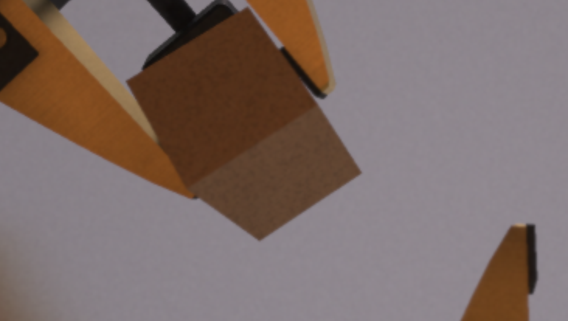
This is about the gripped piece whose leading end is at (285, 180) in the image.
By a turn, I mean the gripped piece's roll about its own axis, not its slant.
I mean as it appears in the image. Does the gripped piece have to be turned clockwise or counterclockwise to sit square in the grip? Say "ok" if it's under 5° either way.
Counterclockwise
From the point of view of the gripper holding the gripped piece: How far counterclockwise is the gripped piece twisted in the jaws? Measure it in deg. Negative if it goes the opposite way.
12
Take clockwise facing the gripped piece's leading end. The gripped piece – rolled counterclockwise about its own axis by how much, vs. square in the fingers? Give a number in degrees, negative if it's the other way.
-12
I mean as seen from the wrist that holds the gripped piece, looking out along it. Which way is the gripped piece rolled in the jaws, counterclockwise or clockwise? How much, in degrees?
Counterclockwise, 12°
